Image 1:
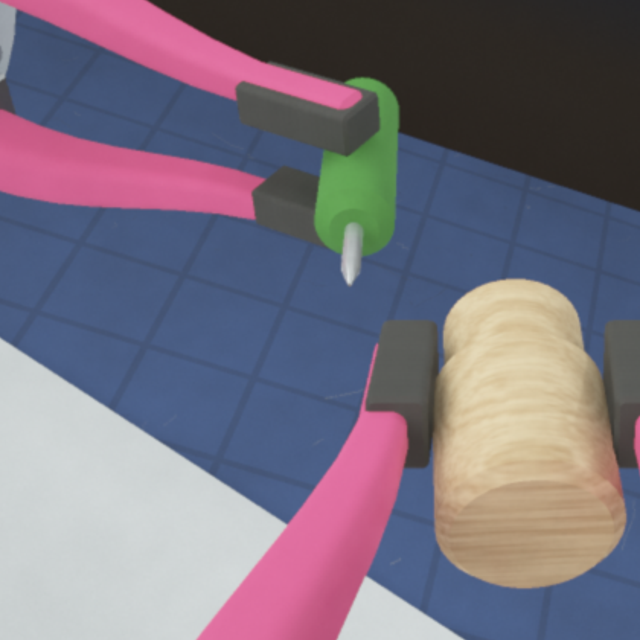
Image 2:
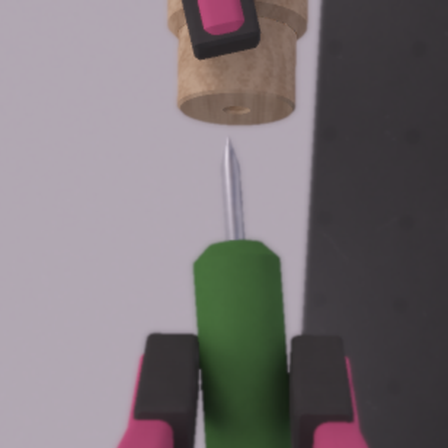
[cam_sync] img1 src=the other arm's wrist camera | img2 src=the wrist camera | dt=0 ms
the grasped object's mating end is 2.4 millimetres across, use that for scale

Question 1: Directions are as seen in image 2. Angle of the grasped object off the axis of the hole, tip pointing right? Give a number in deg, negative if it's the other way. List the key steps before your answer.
Tip at [227, 136]
30 mm back along its center line: [245, 389]
If it were straight, that would be at [224, 389]
The difference has a component of 21.1 px right
At about 8.49 px/mm, that's 21.1 / 8.49 = 2.5 mm
Its tail end leans asin(2.5 / 30) = 5° that way, so its tip points left
=> -5
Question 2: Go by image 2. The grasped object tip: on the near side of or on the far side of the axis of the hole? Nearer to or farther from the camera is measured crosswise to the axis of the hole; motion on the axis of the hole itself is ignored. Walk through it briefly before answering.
Image 2: tip at [227, 136], hole at [236, 110]
Image 1: tip at [349, 284], hole at [511, 331]
Let g be the gap along the axis, d the offset away from image 2's camera, and s the offset to the right in image 2
s ≈ -1.0 mm
In image 2 it looks 3.1 mm out along the axis: 0.96 g + 0.28 d = 3.1
In image 1 it looks -19.0 mm across the axis (right is positive): 1.0 d - 0.07 s = -19.0
Solving: g = 8.8 mm, d = -19.1 mm
=> Near side
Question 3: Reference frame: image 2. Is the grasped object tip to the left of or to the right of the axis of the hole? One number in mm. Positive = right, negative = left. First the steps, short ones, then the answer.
Tip at [227, 136], hole at [236, 110]
Gap along the axis ≈ 8.8 mm
Pushed straight in, it lands at [228, 62]
Its miss has a component of 8.0 px left
Scale that way ≈ 7.88 px/mm
Offset = 8.0 / 7.88 = 1.0 mm
=> -1.0
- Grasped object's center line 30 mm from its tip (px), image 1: [359, 168]
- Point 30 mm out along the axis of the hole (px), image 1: [497, 188]
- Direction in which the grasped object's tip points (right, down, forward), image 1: [0.06, 0.61, -0.79]
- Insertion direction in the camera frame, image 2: [0.01, -1.00, 0.03]
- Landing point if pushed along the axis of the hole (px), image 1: [347, 331]
